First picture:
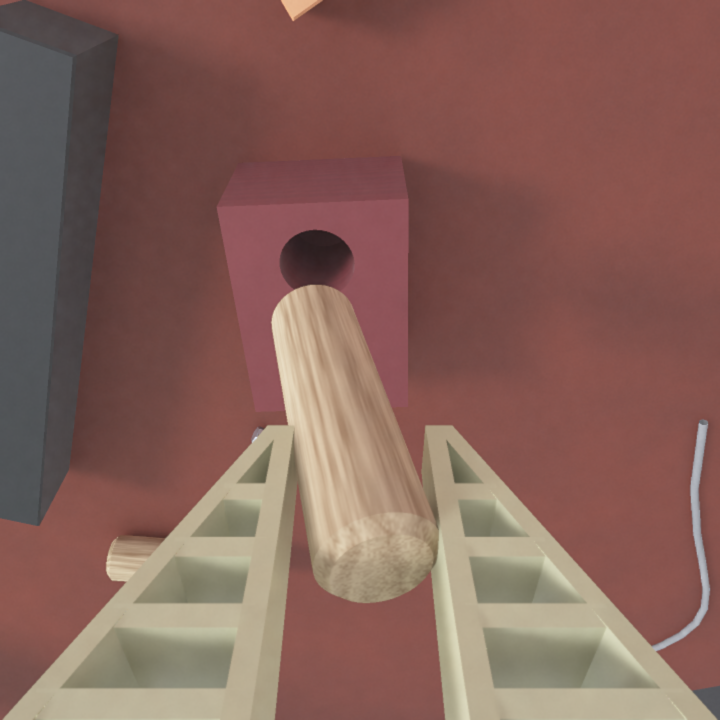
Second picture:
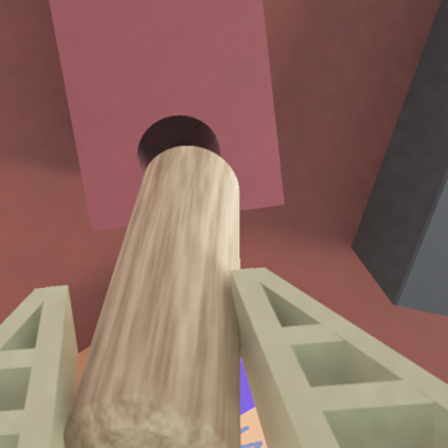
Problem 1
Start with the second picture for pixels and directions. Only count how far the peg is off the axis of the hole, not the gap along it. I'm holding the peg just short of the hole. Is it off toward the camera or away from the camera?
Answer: It's off toward the camera.
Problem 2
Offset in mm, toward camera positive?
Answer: 2.1 mm
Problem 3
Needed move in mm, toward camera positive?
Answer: -2.1 mm
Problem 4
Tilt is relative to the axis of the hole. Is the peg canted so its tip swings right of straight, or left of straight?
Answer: Right
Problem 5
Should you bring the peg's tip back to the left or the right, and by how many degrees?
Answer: The left, 12°
